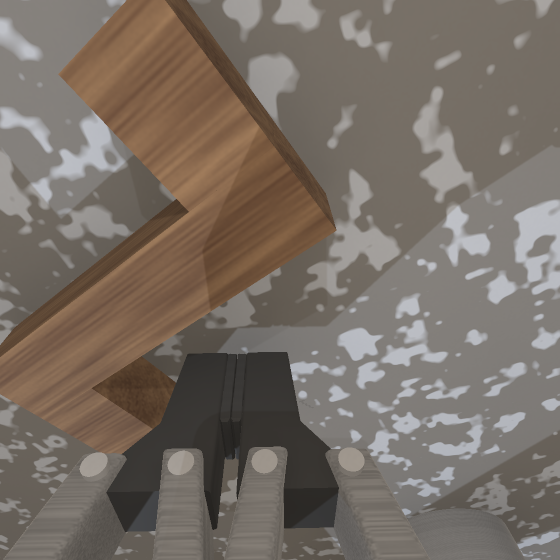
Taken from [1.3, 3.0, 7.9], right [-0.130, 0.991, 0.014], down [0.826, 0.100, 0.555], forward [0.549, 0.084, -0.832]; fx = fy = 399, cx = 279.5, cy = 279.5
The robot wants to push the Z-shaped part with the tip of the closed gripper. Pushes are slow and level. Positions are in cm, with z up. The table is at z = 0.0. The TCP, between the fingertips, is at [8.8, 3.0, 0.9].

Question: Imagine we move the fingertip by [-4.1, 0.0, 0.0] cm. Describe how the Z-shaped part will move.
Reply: It slides, and turns counterclockwise by about 15° (seen from above).

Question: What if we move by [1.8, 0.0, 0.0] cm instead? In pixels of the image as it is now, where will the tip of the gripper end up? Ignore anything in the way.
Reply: [234, 417]

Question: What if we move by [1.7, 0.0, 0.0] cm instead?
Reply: [234, 416]
